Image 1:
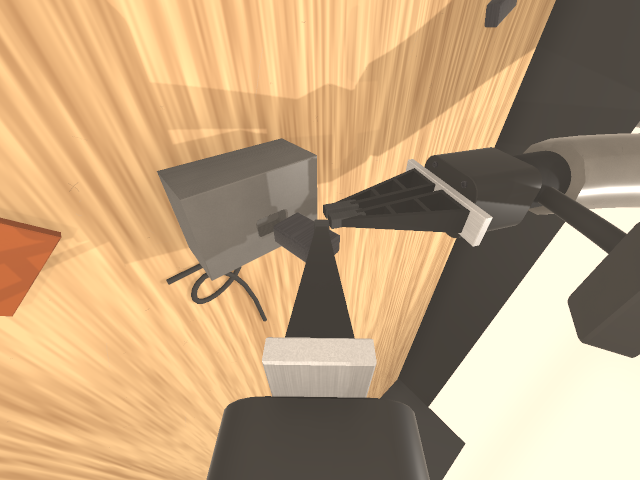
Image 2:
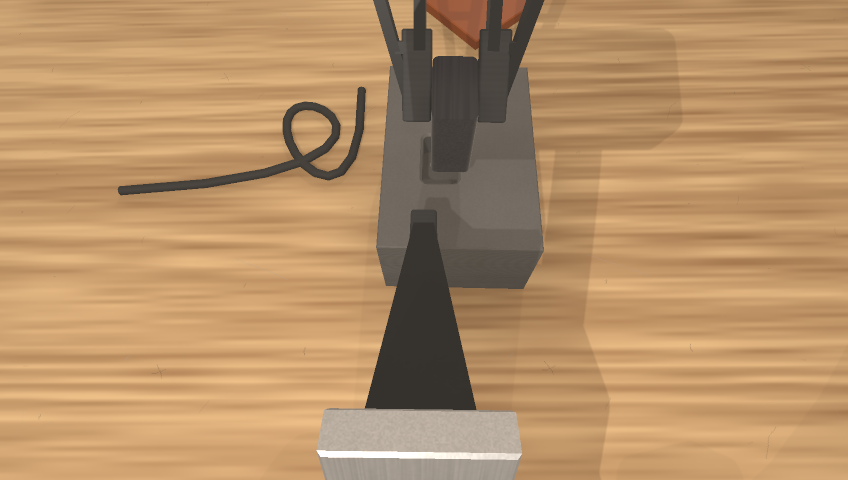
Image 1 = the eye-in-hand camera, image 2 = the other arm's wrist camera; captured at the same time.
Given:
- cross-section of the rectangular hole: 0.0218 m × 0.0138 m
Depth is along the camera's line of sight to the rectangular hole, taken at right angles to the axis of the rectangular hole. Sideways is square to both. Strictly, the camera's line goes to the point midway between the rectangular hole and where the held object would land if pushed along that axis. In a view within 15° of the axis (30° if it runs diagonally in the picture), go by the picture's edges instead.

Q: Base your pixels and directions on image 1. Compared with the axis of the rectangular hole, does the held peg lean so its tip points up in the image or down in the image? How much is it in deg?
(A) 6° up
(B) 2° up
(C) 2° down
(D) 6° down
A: D

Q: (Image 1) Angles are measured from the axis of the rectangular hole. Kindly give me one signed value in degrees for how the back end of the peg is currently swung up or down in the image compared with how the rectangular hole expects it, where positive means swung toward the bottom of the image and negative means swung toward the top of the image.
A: -6°

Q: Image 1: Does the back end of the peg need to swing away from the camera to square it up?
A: No

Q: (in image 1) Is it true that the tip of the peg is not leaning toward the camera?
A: No
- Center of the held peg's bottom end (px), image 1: [287, 227]
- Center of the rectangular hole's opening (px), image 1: [273, 223]
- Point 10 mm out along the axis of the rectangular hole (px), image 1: [281, 231]
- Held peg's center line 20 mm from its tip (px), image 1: [310, 241]
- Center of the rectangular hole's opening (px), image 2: [440, 158]
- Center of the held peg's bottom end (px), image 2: [450, 144]
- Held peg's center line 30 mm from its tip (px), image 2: [454, 94]
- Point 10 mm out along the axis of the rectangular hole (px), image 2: [441, 142]
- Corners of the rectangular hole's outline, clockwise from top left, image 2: [423, 134], [458, 135], [458, 182], [421, 181]
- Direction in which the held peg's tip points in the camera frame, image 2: [0.02, 0.32, 0.95]
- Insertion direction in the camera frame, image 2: [0.02, 0.43, 0.90]
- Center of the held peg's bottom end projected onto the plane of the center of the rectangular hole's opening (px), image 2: [448, 164]
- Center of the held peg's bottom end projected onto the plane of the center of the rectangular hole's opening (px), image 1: [276, 218]
